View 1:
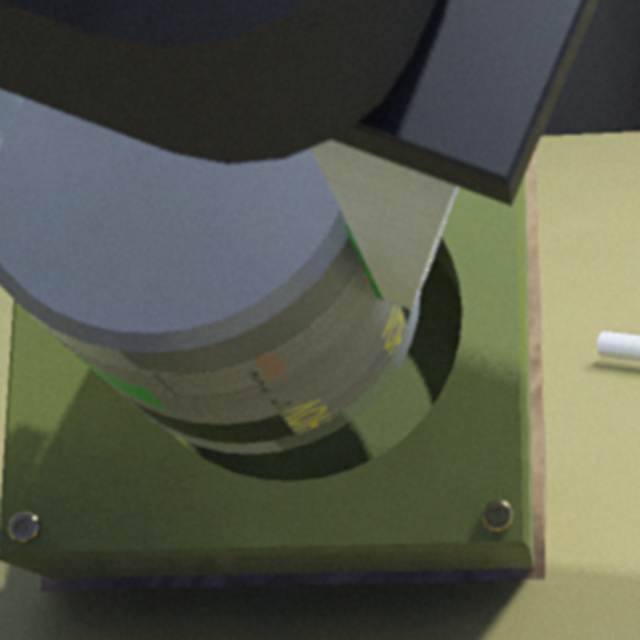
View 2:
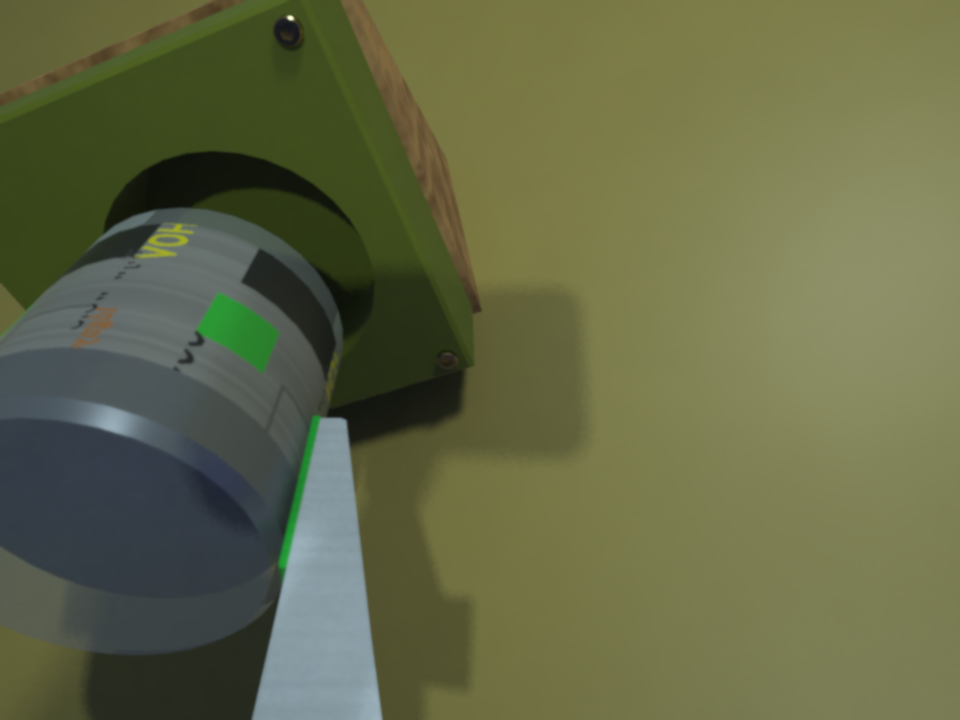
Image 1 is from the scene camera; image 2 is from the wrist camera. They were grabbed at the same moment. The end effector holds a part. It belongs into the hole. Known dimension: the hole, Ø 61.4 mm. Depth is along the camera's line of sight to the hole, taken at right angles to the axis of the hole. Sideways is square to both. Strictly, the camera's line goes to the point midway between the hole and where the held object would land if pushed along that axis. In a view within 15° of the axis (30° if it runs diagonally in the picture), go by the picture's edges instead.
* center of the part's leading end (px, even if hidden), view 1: (261, 299)
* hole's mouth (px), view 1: (295, 316)
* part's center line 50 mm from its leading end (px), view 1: (185, 183)
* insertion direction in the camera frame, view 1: [0.04, 0.22, 0.97]
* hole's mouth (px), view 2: (241, 280)
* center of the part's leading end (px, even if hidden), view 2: (216, 324)
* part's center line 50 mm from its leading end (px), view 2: (122, 493)
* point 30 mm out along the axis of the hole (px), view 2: (204, 357)
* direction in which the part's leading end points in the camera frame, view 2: [-0.02, -0.58, 0.81]
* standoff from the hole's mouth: 15 mm
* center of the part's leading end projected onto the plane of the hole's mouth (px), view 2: (233, 289)
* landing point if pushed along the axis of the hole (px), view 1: (277, 324)
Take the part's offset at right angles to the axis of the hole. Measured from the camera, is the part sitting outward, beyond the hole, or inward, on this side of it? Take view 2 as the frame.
Outward
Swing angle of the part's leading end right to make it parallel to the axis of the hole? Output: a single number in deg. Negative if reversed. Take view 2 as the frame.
-1
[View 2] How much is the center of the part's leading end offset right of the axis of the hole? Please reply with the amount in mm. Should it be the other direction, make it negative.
-1
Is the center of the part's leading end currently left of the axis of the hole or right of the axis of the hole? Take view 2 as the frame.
left
